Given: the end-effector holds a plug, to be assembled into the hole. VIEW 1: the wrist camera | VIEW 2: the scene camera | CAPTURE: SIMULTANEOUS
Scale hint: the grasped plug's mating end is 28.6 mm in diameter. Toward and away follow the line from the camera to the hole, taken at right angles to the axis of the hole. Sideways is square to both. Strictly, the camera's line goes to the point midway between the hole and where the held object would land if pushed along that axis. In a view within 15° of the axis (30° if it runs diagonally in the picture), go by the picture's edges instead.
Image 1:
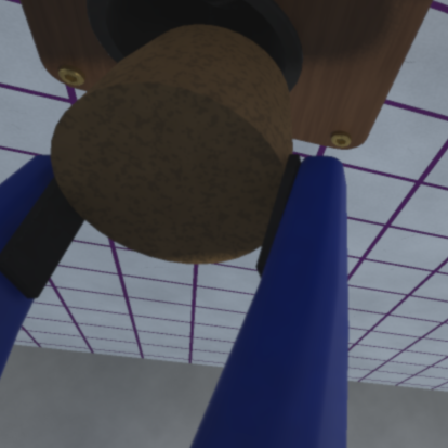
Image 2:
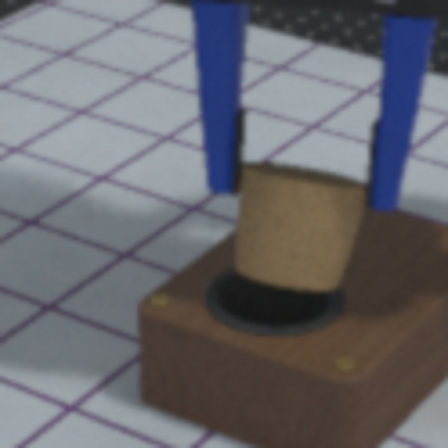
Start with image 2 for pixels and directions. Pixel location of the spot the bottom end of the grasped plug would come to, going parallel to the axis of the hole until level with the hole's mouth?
x=286, y=304

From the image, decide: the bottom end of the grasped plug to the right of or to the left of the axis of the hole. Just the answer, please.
Right

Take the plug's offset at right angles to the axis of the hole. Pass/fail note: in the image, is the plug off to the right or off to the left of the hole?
Off to the right

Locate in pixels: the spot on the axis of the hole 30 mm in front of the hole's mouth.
x=278, y=187

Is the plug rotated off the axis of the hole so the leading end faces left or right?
Left

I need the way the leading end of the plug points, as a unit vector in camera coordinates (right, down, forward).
[-0.17, 0.96, 0.24]

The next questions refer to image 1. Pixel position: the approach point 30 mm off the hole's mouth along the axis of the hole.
x=154, y=197

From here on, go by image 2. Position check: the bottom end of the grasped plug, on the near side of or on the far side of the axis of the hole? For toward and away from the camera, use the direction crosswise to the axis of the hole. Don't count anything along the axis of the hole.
Near side

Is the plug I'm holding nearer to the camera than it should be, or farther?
It's nearer than it should be.

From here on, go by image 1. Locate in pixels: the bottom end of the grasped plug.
x=216, y=96

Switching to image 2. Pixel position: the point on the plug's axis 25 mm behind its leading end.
x=306, y=174

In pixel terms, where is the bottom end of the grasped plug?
x=287, y=276

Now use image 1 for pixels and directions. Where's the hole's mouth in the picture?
x=199, y=47

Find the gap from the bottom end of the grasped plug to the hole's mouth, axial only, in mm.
7.8 mm

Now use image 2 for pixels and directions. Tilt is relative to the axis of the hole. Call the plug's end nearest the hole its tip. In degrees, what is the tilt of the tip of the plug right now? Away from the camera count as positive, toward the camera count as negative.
-20°

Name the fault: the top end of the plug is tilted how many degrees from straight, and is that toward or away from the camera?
20 degrees away from the camera

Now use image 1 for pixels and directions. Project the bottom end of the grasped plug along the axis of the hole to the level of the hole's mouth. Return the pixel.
x=225, y=61

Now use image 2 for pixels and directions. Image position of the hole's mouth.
x=275, y=295

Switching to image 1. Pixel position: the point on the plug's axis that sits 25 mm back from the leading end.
x=175, y=185
